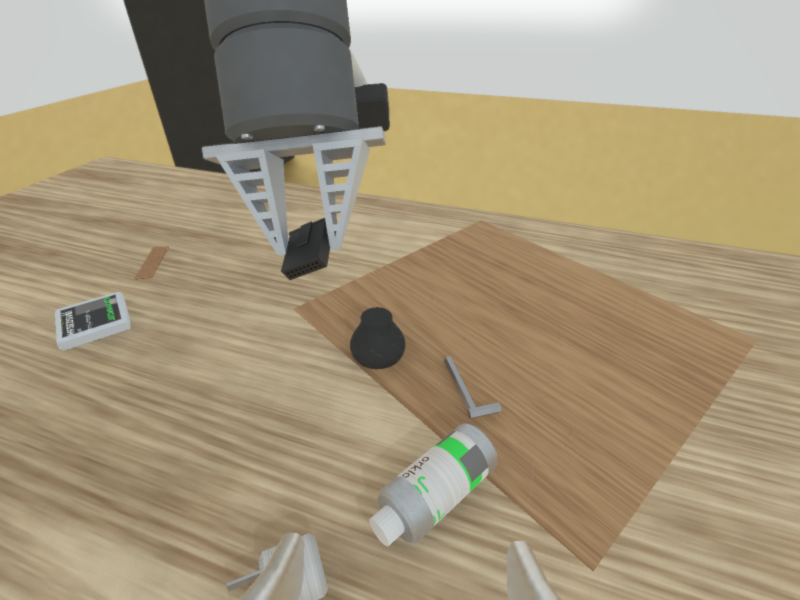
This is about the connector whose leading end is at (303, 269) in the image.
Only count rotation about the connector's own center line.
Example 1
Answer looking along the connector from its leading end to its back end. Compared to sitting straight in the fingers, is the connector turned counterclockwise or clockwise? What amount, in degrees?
counterclockwise, 21°
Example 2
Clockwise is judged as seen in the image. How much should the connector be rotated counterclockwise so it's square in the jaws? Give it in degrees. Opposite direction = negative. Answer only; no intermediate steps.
-21
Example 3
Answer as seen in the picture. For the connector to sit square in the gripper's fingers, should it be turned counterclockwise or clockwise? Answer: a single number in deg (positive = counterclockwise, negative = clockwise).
-21
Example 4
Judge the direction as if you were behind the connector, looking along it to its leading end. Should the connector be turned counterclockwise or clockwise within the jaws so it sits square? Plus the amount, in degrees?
counterclockwise, 21°
